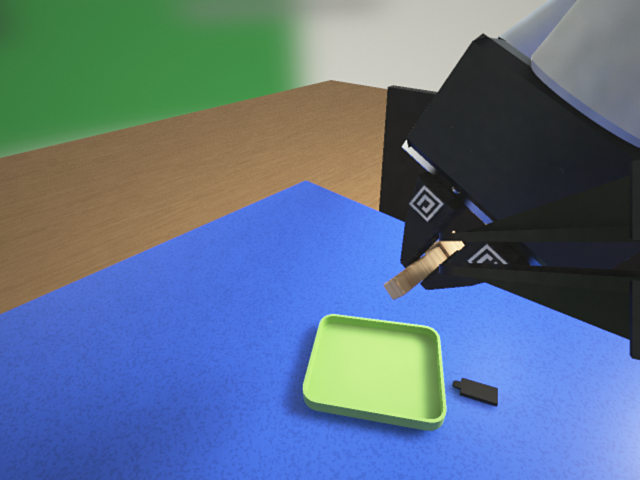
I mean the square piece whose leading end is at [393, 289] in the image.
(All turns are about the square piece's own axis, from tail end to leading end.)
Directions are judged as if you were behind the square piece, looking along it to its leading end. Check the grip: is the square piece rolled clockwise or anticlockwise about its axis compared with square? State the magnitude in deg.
12 degrees anticlockwise
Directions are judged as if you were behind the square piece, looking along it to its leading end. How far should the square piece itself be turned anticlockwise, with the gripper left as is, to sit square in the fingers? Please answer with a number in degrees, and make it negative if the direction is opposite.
-12
